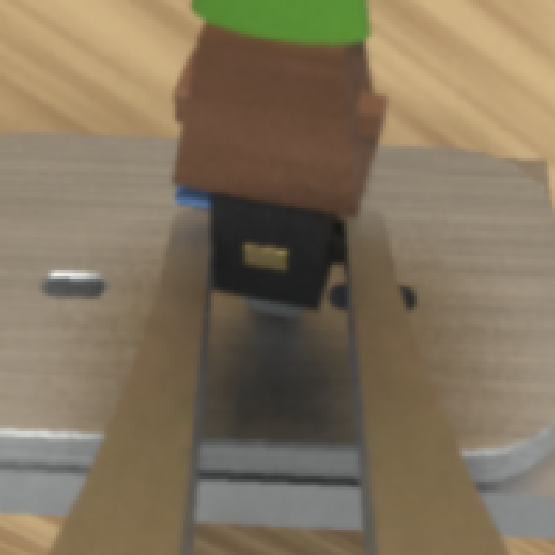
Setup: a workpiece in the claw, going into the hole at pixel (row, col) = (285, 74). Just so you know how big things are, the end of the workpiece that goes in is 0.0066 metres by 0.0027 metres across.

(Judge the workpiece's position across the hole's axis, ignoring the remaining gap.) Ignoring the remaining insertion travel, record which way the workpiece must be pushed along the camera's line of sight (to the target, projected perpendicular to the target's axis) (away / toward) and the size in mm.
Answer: Away, 6.1 mm
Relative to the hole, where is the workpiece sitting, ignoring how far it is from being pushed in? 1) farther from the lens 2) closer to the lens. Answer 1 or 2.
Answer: 2
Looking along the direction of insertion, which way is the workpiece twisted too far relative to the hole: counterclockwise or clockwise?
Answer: clockwise
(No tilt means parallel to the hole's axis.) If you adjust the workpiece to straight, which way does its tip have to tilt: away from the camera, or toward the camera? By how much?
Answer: Toward the camera, 3 degrees
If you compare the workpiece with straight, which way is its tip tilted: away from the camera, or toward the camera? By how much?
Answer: Away from the camera, 3 degrees
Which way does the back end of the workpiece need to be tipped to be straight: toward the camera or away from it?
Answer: The back end needs to be tipped away from the camera.
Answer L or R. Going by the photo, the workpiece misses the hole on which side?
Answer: R
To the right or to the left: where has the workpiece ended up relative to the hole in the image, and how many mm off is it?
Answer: To the right, 21.3 mm
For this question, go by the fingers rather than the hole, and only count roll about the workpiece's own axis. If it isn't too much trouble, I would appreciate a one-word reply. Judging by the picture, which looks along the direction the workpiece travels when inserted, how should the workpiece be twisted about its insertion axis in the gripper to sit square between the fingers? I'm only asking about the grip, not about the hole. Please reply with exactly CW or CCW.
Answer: CCW
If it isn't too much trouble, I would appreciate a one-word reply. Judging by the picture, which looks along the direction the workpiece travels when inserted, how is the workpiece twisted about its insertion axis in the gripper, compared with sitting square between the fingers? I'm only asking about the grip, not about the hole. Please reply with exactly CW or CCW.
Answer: CW
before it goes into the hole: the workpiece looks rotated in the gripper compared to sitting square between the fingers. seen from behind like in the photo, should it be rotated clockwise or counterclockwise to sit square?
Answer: counterclockwise
